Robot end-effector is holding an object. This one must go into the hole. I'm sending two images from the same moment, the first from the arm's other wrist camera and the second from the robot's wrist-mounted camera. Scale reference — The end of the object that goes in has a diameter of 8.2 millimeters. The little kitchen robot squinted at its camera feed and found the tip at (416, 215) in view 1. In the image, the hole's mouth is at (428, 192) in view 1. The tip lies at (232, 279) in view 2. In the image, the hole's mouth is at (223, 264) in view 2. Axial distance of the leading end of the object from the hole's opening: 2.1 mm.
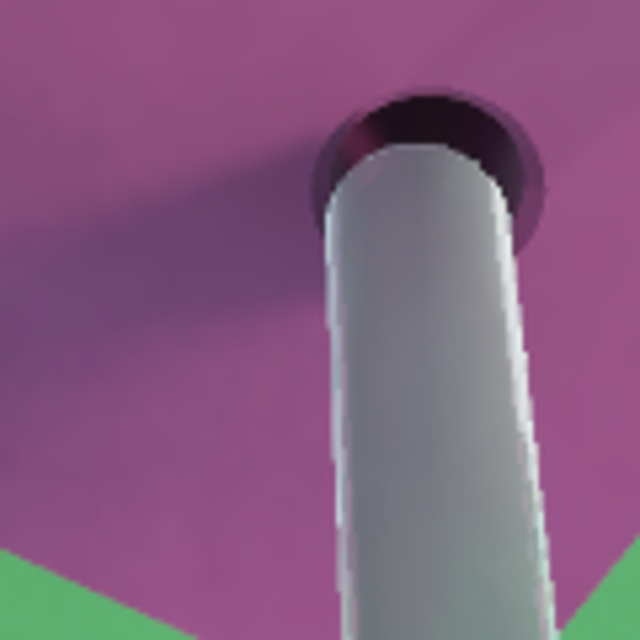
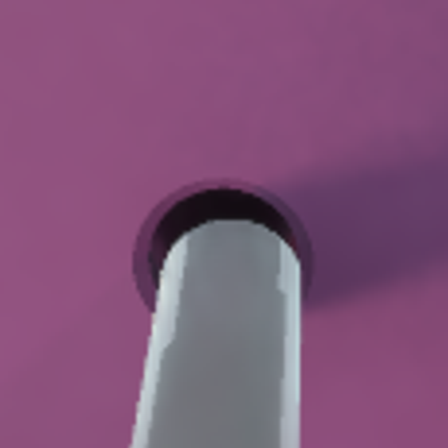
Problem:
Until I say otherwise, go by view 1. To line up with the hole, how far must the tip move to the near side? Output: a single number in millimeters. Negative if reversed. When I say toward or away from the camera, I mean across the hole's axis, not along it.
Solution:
-0.2
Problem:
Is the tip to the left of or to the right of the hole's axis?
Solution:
Left
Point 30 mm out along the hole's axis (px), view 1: (462, 599)
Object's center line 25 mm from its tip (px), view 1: (442, 552)
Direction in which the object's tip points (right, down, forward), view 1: [-0.05, -0.68, 0.73]
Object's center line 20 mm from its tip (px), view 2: (217, 421)
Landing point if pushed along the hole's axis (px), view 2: (233, 266)
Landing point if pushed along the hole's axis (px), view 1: (414, 190)
